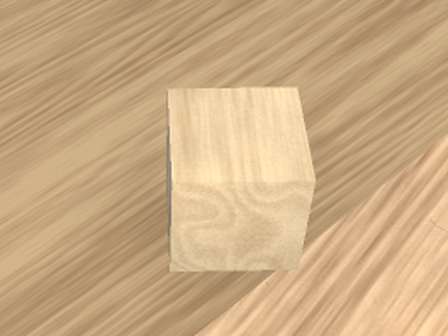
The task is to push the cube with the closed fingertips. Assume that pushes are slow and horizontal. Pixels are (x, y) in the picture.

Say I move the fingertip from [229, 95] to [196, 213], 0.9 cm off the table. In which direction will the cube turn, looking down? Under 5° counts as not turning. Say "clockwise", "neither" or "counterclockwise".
counterclockwise
